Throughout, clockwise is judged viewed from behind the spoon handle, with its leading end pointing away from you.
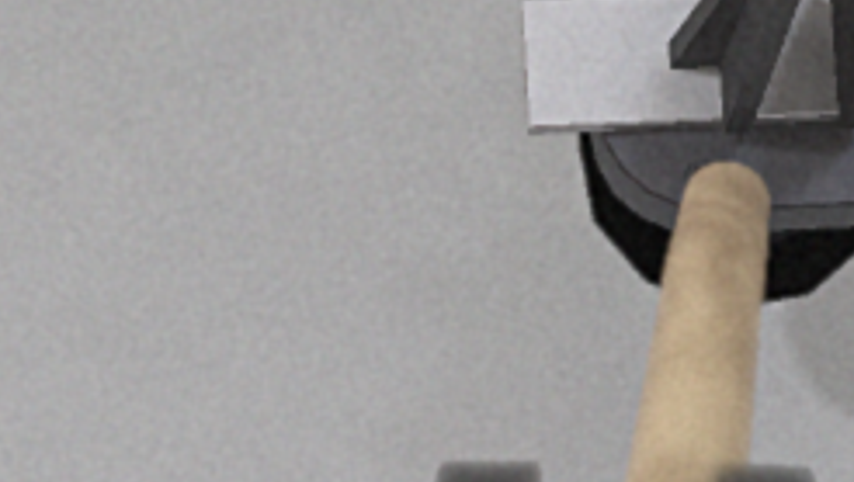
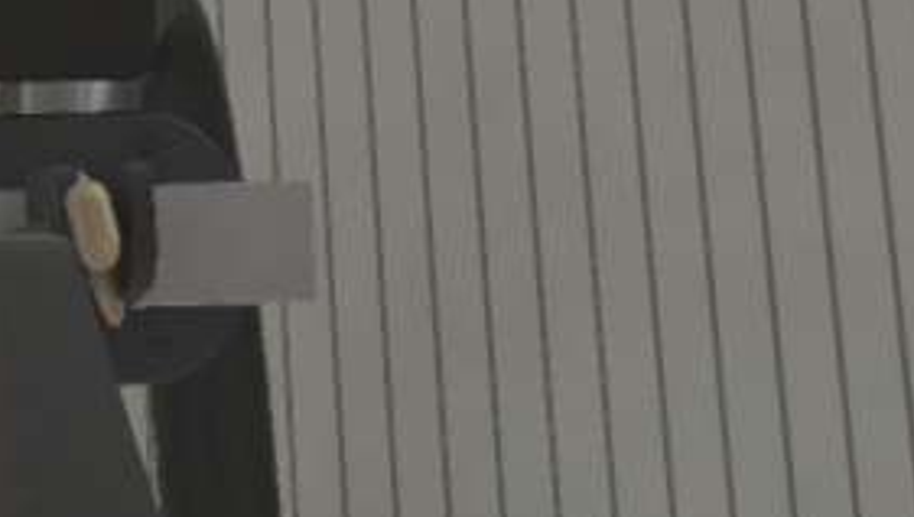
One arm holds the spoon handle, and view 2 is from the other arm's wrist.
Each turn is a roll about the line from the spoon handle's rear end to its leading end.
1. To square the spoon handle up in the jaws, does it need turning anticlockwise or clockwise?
Anticlockwise

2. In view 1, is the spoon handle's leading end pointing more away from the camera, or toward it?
Away
